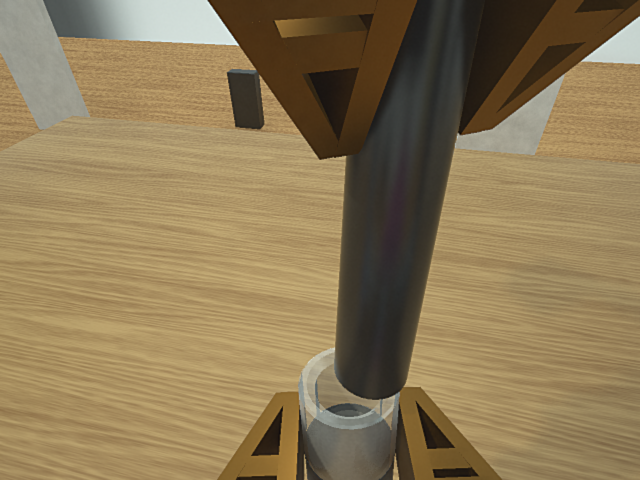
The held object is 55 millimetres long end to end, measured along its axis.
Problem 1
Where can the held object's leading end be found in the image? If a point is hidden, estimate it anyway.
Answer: (370, 367)

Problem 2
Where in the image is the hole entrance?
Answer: (348, 381)

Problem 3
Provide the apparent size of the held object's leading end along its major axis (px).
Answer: 75 px

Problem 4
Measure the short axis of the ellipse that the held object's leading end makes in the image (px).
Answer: 58 px

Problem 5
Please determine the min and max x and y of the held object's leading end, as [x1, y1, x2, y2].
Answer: [334, 340, 407, 399]

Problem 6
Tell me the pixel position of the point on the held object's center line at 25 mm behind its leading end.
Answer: (386, 240)

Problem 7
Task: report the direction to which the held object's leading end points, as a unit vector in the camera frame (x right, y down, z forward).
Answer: [-0.03, 0.87, 0.50]

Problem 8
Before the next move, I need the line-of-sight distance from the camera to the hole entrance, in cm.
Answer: 7.4 cm

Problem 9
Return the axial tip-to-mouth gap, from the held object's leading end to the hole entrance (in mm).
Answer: 6.7 mm

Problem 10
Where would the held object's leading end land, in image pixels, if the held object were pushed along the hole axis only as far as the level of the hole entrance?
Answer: (369, 394)

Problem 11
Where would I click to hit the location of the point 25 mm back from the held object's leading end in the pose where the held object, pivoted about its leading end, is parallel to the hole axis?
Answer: (373, 235)

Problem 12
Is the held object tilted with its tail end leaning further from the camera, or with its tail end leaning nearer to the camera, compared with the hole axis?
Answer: nearer

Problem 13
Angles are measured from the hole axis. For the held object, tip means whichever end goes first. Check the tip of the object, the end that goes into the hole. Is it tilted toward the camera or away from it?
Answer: Away from it

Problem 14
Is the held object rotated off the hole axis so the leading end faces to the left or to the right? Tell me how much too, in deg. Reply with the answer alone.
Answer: left, 4°

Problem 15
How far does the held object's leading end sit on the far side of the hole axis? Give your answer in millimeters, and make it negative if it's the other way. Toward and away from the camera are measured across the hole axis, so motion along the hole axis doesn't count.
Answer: -2.8
